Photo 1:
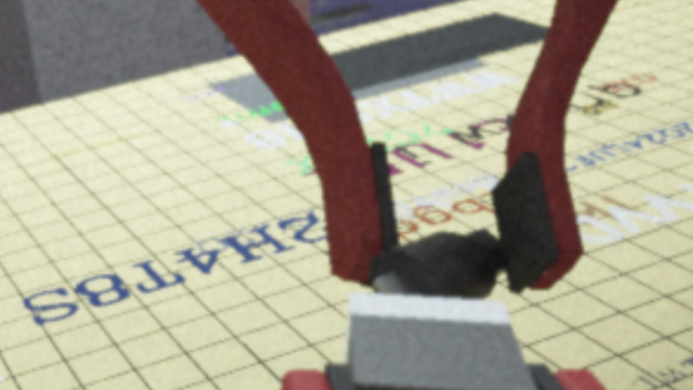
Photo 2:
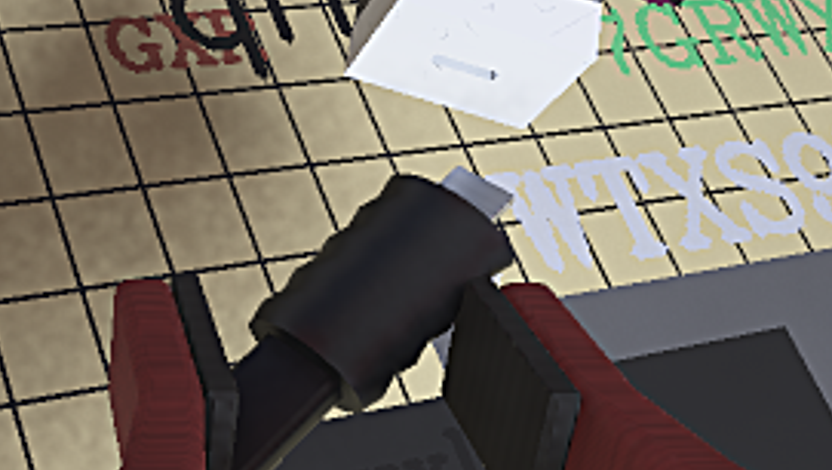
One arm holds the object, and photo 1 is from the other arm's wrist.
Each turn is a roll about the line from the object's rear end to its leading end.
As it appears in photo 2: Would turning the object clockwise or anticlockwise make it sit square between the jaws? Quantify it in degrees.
25° clockwise
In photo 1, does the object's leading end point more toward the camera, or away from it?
toward
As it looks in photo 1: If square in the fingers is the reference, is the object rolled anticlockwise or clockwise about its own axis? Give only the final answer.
clockwise
